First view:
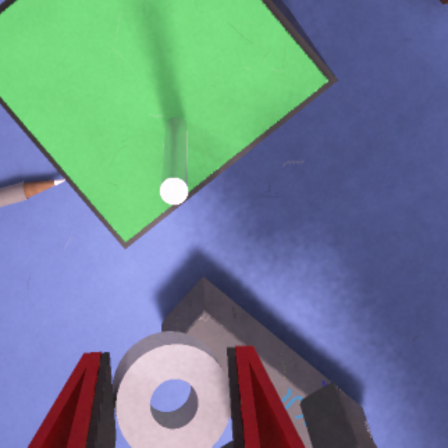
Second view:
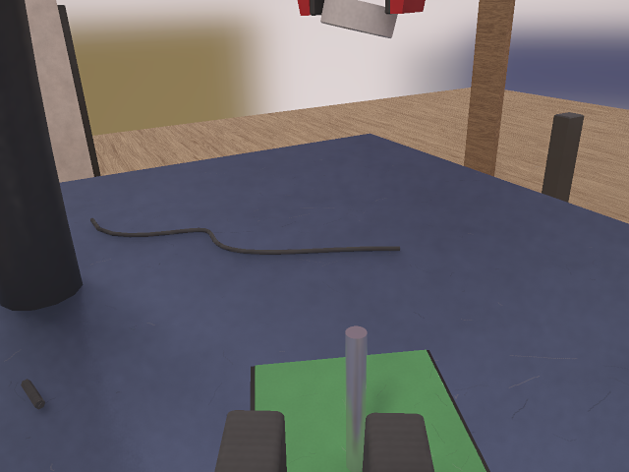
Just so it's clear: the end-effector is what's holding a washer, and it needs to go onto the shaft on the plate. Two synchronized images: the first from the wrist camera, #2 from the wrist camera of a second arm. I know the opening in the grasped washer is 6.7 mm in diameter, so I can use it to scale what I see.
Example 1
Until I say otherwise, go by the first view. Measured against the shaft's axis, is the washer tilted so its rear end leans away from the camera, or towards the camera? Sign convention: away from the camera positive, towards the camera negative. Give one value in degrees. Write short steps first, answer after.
Leading end at (167, 387)
10 mm back along its center line: (179, 417)
If it were straight, that would be at (166, 428)
The difference has a component of 11.2 px towards the camera
At about 7.13 px/mm, that's 11.2 / 7.13 = 1.6 mm
Its rear end leans asin(1.6 / 10) = 9° that way, so its leading end points away from the camera
=> -9
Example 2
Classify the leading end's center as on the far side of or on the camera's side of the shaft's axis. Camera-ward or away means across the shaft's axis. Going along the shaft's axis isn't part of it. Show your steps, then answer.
The first view: leading end at (167, 387), shaft at (173, 191)
The second view: leading end at (355, 30), shaft at (356, 332)
Let g be the gap along the axis, d the offset away from the first view's camera, and s the offset to the right in the first view
s ≈ 0.1 mm
In the first view it looks 27.3 mm out along the axis: 0.33 g + 0.94 d = 27.3
In the second view it looks 64.7 mm out along the axis: 0.82 g - 0.49 d - 0.3 s = 64.7
Solving: g = 79.6 mm, d = 1.1 mm
=> Far side
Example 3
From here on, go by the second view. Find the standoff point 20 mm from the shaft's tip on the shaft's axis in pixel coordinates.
(356, 270)
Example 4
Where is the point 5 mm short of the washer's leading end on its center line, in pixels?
(361, 6)
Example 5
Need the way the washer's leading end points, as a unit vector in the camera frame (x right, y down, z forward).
[-0.20, 0.90, 0.38]
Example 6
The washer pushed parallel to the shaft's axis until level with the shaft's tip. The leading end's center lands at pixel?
(355, 333)
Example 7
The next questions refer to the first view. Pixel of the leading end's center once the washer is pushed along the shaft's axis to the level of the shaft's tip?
(174, 194)
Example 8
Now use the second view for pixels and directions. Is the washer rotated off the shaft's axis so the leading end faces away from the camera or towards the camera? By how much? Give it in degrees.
Towards, 2°
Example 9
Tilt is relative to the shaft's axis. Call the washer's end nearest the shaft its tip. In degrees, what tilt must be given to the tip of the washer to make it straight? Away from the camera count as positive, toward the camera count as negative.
+2°
